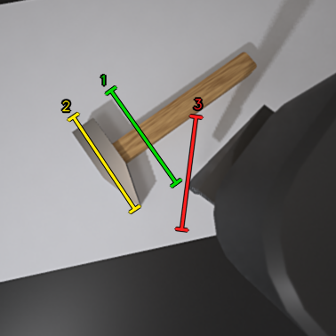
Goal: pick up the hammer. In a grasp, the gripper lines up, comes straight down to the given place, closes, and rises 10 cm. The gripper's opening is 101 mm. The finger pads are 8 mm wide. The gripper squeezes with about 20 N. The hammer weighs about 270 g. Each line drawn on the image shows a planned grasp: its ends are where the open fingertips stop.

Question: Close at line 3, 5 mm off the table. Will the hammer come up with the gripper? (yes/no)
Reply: no
